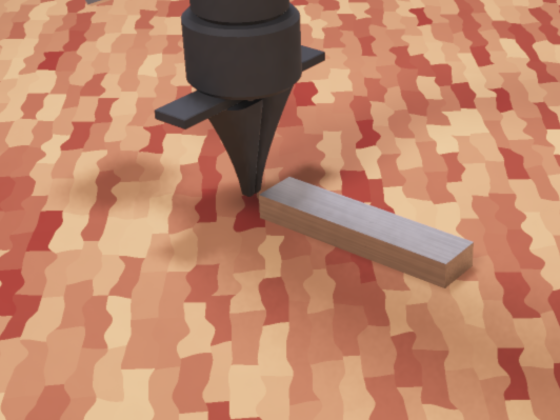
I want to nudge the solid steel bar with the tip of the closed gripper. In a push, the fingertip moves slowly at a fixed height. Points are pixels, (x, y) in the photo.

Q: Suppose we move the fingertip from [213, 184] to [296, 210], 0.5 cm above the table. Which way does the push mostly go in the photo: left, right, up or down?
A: right

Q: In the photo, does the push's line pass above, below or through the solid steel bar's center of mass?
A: Through it

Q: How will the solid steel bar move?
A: It slides along with almost no turn.
